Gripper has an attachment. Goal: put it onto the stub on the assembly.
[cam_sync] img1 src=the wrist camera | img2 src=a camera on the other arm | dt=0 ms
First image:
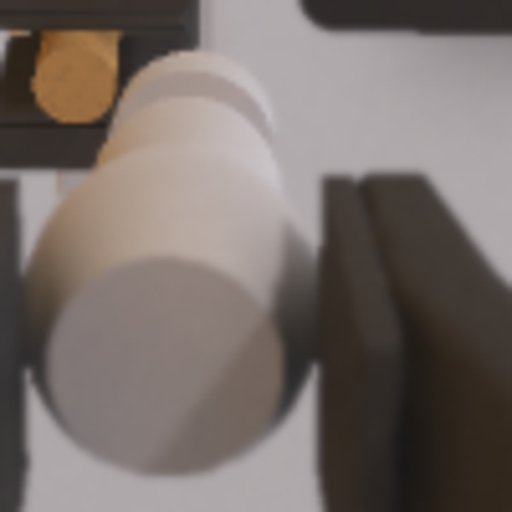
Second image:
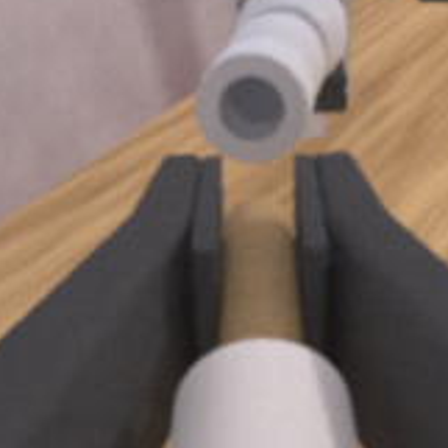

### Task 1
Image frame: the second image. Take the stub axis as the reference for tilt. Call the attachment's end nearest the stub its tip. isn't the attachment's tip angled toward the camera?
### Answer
yes
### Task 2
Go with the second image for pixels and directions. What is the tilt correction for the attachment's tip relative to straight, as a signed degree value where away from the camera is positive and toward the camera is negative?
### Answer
+2°
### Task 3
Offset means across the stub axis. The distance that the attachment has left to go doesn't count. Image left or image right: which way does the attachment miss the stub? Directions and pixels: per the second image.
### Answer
Image left
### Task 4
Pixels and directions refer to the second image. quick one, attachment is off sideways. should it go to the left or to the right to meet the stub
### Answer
to the right
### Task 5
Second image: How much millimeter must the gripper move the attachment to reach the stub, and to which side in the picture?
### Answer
1 mm to the right
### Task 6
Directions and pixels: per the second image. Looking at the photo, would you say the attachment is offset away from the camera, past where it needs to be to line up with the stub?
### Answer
No
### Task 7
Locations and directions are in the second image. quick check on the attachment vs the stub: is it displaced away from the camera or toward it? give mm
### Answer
toward the camera, 11 mm
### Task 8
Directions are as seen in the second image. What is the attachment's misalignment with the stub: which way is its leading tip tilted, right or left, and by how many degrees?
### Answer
Left, 8 degrees
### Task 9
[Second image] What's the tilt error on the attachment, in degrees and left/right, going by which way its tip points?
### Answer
8° left
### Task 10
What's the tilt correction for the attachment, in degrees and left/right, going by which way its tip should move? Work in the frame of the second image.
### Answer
8° right
